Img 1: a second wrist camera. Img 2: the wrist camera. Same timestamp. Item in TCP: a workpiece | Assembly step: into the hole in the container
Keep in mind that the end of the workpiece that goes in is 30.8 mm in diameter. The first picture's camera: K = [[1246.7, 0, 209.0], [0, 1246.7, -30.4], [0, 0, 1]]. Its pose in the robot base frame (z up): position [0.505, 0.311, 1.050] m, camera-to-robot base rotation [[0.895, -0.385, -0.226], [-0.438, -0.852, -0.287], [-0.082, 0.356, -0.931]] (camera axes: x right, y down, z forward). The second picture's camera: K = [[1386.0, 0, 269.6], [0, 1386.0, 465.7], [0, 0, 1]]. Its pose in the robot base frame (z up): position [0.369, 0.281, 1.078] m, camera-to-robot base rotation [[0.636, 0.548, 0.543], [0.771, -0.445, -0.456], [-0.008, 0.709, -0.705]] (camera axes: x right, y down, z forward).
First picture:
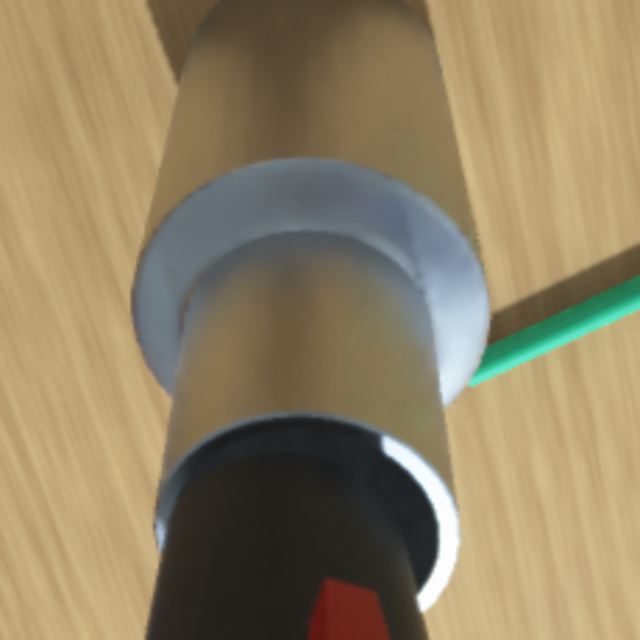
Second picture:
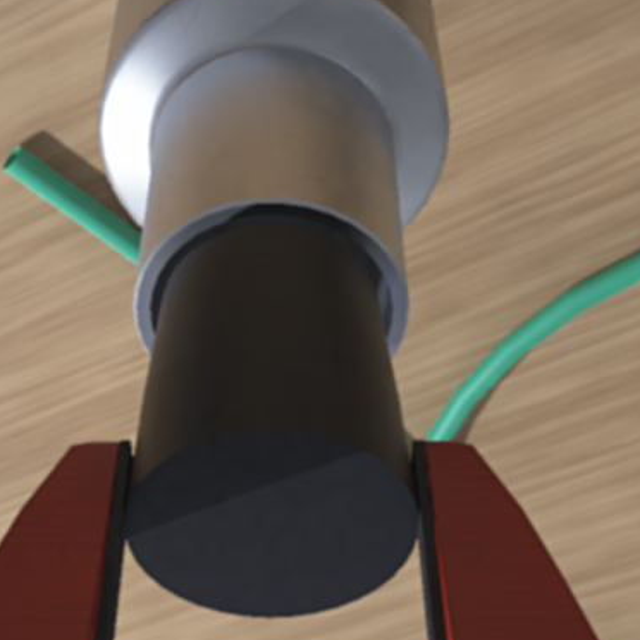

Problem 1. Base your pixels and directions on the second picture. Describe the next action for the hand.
Swing the workpiece's tail end 2.9° to the near side, pivoting on its leading end. Move the workpiece 3 mm to the far side. Then push it straight in.
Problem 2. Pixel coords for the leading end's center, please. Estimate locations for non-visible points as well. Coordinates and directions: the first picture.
[282, 547]
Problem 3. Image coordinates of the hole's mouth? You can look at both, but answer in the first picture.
[305, 537]
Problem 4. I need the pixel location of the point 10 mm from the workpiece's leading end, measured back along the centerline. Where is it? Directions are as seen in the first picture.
[285, 619]
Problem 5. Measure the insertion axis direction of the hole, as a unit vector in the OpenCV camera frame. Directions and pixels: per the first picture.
[0.08, -0.36, 0.93]
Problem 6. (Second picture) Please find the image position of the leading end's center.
[270, 310]
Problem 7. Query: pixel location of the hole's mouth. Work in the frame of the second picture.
[271, 316]
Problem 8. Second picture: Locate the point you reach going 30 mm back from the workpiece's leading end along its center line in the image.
[271, 487]
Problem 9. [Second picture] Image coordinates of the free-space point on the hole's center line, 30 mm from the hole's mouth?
[269, 480]
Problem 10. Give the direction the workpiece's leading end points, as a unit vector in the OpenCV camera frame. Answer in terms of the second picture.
[0.00, -0.74, 0.67]
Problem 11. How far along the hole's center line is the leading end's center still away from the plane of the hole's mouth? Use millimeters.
2 mm
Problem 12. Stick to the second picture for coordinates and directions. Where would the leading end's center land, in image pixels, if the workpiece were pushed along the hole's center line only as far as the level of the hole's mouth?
[270, 300]
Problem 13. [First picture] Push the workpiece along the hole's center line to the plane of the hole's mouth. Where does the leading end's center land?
[283, 532]
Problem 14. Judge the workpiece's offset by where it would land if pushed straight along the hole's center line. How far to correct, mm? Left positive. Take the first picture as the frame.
-3 mm
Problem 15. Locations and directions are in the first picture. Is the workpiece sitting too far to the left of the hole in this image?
Yes
